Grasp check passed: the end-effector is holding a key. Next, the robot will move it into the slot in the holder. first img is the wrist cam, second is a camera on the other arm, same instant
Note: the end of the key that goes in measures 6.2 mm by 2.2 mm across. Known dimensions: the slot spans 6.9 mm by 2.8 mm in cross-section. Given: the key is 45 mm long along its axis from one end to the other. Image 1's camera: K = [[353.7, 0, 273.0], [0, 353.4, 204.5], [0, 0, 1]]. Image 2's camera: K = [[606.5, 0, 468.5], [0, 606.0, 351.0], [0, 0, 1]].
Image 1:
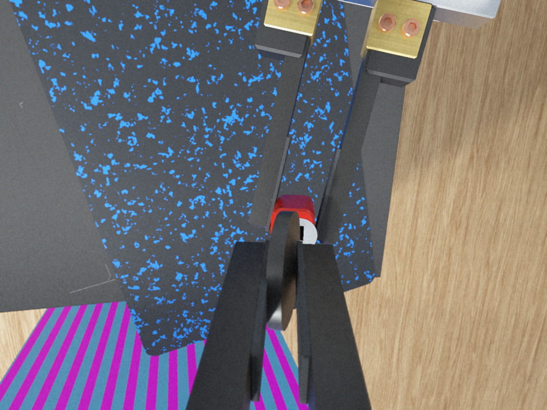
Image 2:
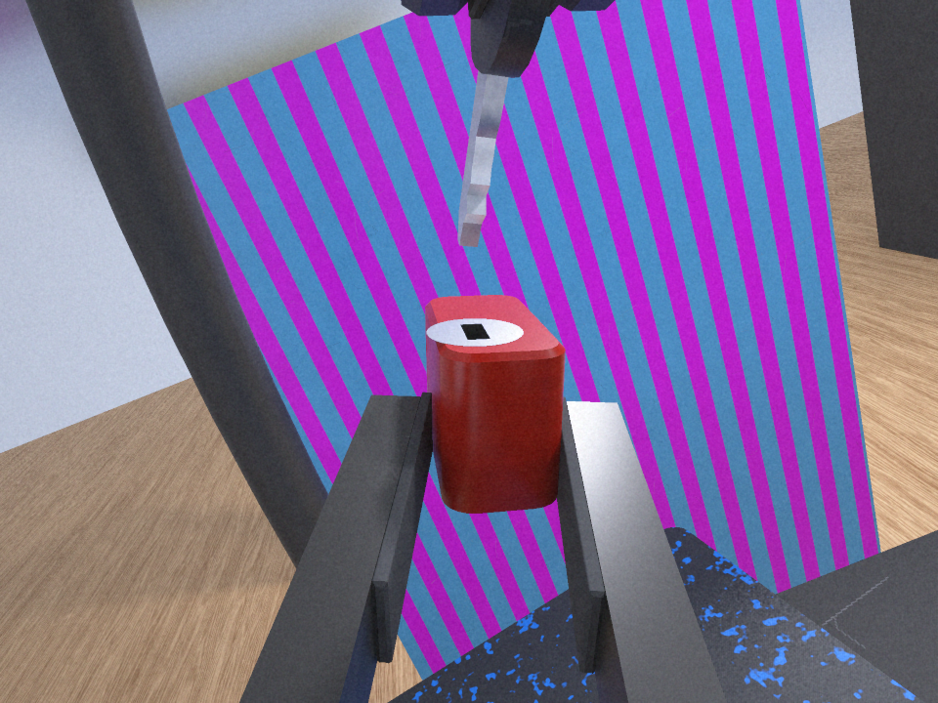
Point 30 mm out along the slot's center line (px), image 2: (475, 72)
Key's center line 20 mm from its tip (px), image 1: (292, 258)
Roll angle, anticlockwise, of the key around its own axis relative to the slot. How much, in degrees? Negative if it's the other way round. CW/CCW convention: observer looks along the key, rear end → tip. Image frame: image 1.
0
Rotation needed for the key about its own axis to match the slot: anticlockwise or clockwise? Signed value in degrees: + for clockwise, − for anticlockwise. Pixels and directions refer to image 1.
0
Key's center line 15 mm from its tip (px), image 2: (487, 113)
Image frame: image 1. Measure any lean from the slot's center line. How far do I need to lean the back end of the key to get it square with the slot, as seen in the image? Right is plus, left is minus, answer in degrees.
7°
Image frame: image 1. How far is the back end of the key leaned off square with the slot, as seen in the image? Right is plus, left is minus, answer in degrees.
-7°
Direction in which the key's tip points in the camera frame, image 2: [-0.14, 0.85, 0.51]
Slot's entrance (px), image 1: (299, 235)
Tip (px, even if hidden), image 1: (301, 247)
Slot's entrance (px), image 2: (474, 331)
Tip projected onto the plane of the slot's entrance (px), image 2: (467, 331)
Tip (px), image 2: (467, 243)
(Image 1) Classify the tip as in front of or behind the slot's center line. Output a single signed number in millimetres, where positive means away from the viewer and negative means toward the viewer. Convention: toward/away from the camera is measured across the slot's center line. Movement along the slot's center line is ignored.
0
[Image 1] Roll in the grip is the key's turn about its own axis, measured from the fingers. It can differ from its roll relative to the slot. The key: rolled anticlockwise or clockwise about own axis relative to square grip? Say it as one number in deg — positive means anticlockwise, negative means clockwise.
-2
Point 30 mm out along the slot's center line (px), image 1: (297, 274)
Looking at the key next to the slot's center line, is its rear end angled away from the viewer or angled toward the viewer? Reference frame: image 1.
Toward
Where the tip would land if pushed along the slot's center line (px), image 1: (302, 235)
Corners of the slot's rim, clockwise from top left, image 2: (460, 324), (481, 323), (490, 339), (467, 340)
